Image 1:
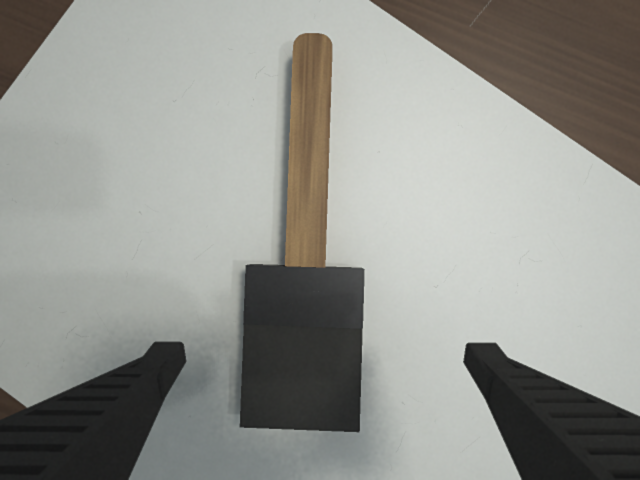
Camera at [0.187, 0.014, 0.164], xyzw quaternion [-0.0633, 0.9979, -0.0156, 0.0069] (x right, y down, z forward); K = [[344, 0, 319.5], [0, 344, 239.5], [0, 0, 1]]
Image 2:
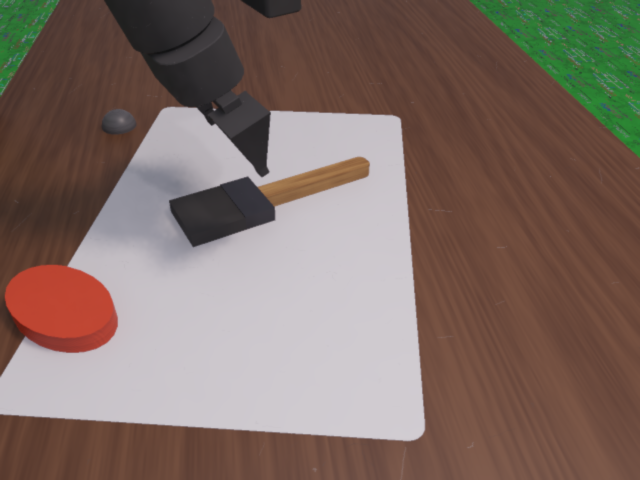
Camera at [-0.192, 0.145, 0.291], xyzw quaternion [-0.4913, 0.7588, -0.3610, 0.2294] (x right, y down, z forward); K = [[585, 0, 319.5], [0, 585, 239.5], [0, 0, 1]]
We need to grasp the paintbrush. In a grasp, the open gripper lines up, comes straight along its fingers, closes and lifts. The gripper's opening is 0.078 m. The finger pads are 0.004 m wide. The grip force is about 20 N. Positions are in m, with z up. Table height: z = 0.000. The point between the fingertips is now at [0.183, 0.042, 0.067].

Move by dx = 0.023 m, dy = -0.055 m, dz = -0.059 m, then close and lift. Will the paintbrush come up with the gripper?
Yes.

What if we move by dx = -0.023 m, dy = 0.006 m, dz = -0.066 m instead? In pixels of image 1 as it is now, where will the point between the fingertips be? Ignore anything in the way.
[370, 331]

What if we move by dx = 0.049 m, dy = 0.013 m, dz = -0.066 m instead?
[218, 324]

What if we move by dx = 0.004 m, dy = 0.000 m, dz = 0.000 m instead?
[310, 351]

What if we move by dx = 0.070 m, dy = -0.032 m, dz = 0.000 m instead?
[96, 209]

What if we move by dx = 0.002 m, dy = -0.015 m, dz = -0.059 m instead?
[323, 280]

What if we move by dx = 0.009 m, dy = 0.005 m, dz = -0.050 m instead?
[301, 326]
